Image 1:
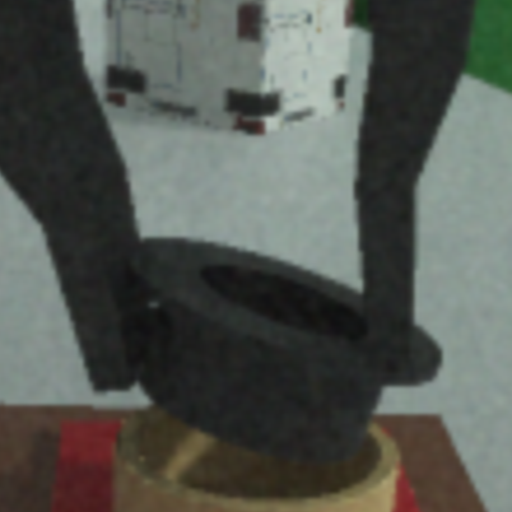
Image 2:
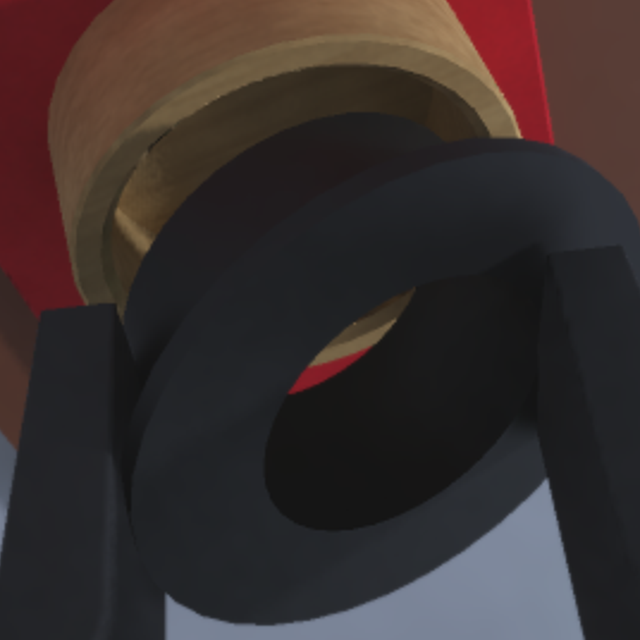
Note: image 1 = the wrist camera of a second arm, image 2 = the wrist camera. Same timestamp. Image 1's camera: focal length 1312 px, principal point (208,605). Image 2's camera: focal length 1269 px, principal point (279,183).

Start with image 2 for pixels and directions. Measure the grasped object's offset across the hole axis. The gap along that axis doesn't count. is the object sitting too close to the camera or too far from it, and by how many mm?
too far from the camera, 0.6 mm
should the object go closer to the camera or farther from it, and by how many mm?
closer to the camera, 0.6 mm
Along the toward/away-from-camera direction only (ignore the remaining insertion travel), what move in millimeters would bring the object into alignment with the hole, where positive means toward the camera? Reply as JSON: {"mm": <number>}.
{"mm": 0.6}
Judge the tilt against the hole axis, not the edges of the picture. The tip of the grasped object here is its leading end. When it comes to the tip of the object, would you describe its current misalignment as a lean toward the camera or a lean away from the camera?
Away
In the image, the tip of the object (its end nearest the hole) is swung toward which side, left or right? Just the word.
left
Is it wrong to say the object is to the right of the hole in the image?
Yes
